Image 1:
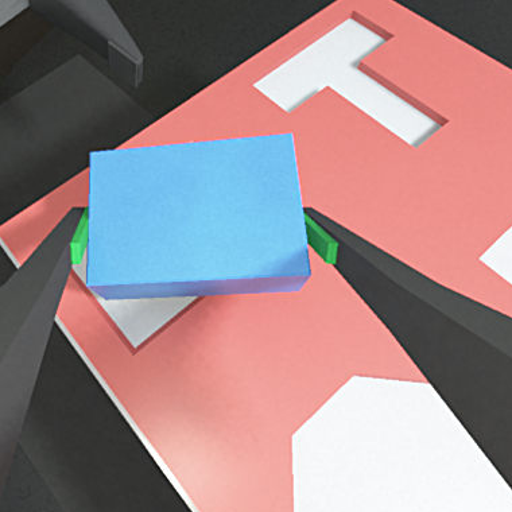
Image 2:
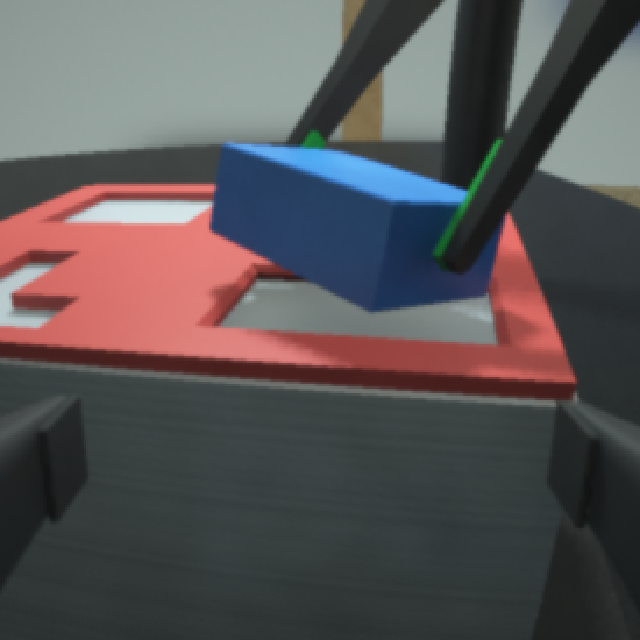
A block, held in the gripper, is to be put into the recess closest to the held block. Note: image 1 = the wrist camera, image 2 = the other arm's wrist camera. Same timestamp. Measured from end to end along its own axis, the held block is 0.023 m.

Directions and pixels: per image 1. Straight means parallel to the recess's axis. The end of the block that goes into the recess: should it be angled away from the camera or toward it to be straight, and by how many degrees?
Toward the camera, 8°
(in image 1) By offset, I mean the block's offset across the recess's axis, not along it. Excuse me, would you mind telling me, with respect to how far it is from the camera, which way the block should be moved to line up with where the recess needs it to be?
Farther from the camera
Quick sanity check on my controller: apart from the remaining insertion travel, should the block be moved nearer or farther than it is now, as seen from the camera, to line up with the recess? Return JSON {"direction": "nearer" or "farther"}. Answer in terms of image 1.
{"direction": "farther"}
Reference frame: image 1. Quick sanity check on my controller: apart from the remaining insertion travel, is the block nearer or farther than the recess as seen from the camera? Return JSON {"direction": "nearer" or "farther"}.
{"direction": "nearer"}
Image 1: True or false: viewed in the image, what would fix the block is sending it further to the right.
False
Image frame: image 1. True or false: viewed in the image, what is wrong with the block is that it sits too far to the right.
True
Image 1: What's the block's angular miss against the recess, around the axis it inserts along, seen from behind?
39 degrees clockwise
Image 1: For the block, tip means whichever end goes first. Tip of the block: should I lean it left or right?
Left.
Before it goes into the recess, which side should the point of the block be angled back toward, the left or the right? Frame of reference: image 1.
It should be angled back toward the left.
